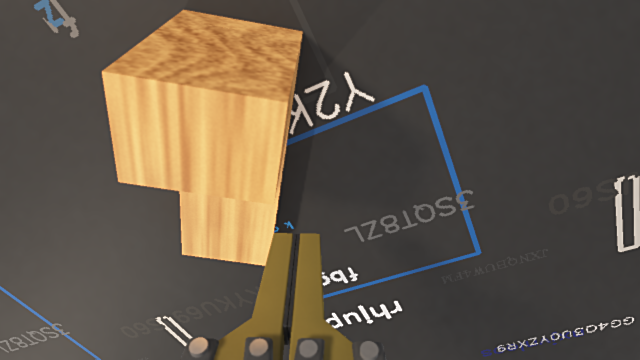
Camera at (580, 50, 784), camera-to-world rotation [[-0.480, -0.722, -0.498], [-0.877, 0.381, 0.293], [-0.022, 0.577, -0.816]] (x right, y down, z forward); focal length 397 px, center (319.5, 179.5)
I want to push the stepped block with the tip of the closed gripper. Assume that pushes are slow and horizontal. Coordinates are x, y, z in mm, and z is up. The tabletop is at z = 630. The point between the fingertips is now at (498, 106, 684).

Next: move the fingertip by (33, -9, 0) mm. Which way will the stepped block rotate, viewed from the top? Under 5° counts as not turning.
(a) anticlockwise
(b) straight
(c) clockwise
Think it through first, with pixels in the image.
The push goes from (297, 242) to (266, 161).
In the image, it goes mostly up.
The center of mass is at (227, 134). Projected to the push's height, it's at (206, 181).
The push's line passes right of the center of mass.
Pushing up, right of the center of mass, turns it counterclockwise.
Answer: a

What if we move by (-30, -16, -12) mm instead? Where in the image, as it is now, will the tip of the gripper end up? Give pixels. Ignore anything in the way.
(370, 256)

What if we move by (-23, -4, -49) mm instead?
(335, 199)
